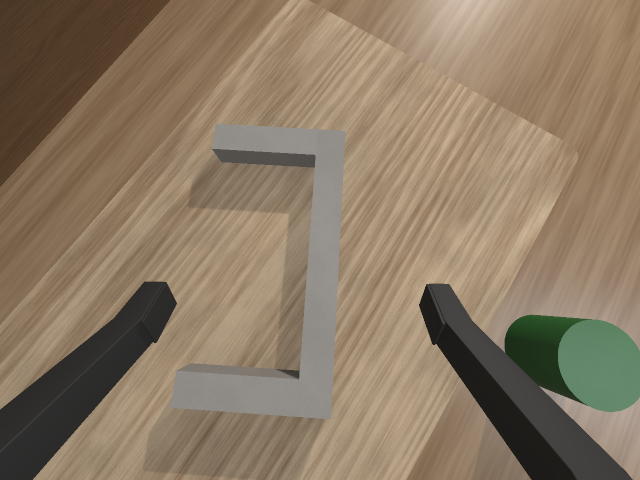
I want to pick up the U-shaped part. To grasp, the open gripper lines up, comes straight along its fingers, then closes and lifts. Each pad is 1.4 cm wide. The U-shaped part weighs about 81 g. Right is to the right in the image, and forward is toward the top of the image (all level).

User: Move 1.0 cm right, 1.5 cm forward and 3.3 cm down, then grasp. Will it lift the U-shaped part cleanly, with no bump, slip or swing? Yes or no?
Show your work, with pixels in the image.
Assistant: Open fingertips: [223, 267] and [415, 268]
Their height above the table: 1.7 cm
Way in: clear.
The fingers overlap it by 0.8 cm from their tips.
Width at the pads: 1.7 cm
Once gripped, the pads press on it about 5° from head-on.
Weight: about 81 g
Center of mass: [293, 258]
The pads can hold that.
Answer: Yes

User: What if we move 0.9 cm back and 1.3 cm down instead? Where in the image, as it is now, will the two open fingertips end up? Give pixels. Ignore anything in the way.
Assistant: [184, 312] and [413, 314]

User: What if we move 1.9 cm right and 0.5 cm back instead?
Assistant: [214, 305] and [466, 307]

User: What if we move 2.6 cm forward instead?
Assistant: [178, 235] and [417, 237]

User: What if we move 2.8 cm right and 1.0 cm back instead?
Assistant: [235, 316] and [489, 318]

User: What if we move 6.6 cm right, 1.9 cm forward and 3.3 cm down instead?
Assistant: [321, 259] and [513, 260]
